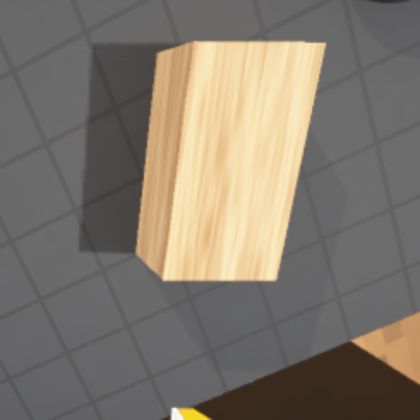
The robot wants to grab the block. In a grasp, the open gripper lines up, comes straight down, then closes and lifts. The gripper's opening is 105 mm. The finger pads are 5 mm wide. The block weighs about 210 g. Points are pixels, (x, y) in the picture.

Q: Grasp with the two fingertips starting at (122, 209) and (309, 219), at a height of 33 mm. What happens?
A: It's held firmly, and lifts cleanly.
